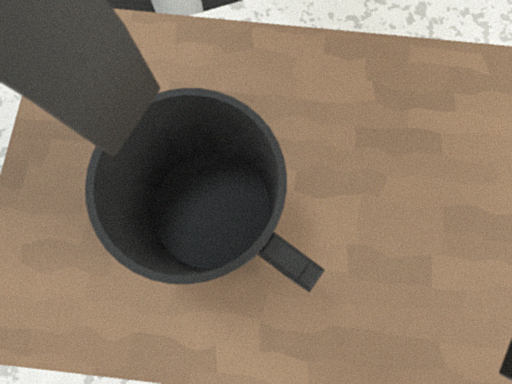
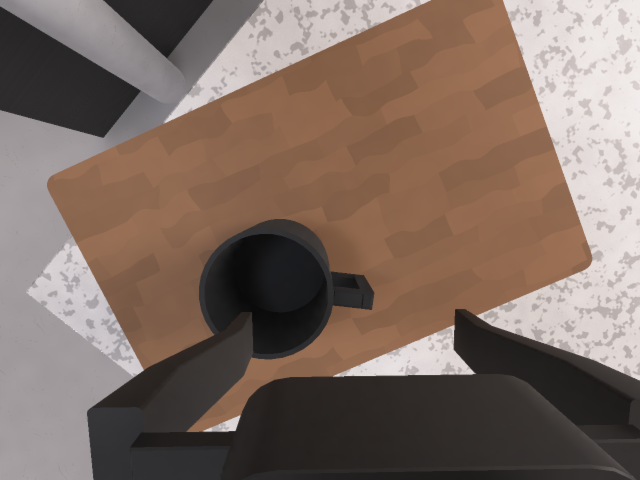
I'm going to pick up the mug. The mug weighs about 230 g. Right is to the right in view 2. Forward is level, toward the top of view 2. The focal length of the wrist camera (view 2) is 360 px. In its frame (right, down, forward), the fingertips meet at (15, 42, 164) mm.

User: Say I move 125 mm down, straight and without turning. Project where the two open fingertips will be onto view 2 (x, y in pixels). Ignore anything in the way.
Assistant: (280, 273) and (394, 272)

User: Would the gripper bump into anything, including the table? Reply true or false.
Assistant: false
